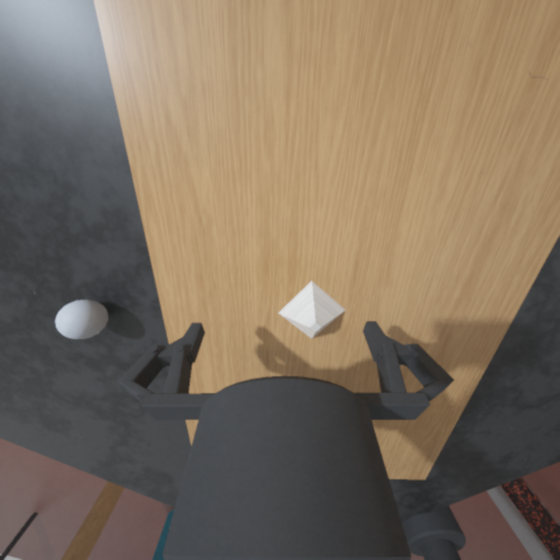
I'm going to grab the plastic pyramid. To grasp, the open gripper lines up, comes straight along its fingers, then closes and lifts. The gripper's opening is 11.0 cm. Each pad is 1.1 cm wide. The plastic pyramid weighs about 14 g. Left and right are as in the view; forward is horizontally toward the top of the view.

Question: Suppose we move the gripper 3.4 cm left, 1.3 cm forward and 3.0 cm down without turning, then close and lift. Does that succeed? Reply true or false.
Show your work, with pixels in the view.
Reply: Open fingertips: [171, 291] and [310, 289]
Their height above the table: 1.0 cm
Way in: clear.
Between the pads: nothing. They close 0.4 cm to the side of it.
Answer: false

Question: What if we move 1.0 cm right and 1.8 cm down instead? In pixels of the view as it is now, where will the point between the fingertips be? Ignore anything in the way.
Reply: [296, 313]

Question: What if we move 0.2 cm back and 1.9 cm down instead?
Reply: [283, 313]

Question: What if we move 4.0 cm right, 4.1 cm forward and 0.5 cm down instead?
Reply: [347, 268]

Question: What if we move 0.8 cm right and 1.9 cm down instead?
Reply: [293, 312]

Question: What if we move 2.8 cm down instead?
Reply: [283, 306]

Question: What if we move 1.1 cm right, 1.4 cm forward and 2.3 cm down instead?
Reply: [298, 293]

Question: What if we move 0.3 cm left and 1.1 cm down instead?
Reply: [279, 317]
